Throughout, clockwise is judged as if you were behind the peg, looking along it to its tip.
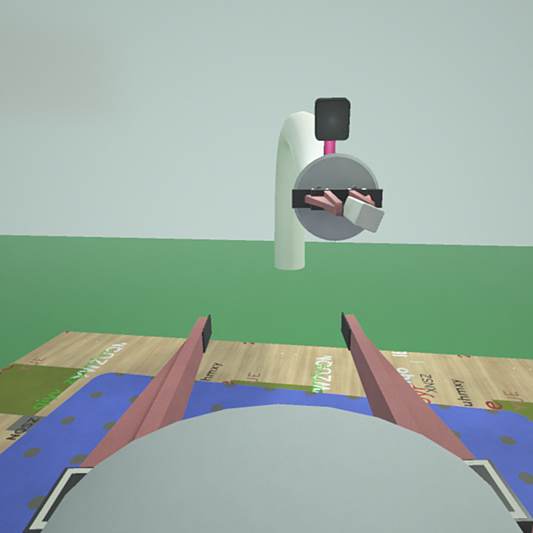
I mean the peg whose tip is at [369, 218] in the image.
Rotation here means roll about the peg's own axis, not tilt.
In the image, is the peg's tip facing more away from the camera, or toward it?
Toward
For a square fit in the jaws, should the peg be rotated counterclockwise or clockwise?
Clockwise
